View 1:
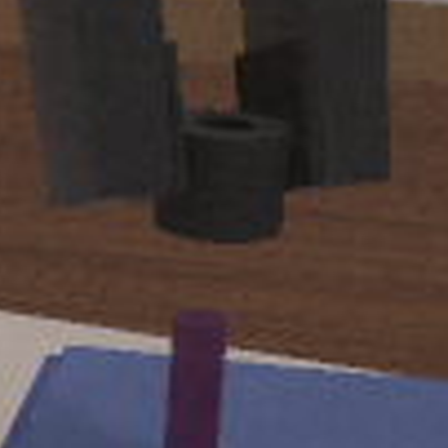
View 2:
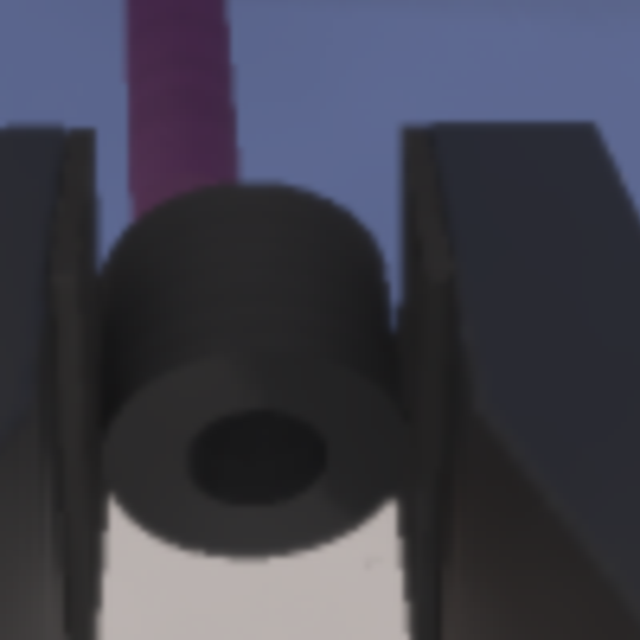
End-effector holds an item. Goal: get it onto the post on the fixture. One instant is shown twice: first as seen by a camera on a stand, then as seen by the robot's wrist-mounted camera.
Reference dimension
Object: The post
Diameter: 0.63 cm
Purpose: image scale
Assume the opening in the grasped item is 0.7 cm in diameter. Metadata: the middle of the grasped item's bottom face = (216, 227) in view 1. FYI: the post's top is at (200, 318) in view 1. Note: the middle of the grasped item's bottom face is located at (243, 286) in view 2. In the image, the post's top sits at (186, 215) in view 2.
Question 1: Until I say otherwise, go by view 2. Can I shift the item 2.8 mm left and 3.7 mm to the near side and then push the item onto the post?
No. That move goes the wrong way. Move the item 2.8 mm left and 3.7 mm to the far side. Then slide it straight on.
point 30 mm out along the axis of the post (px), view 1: (220, 60)
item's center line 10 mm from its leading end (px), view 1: (223, 142)
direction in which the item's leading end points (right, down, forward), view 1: [-0.07, 0.95, 0.30]
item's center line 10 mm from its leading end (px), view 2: (253, 426)
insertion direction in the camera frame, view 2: [-0.04, -0.70, 0.71]
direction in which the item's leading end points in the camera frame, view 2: [-0.04, -0.70, 0.71]
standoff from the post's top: 9.7 mm
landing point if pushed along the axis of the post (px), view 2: (234, 163)
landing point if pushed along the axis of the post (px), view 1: (210, 308)
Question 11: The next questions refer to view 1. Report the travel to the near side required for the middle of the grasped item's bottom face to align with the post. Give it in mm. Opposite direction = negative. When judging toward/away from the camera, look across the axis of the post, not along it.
4.5
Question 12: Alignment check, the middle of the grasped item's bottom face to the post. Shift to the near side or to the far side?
near side
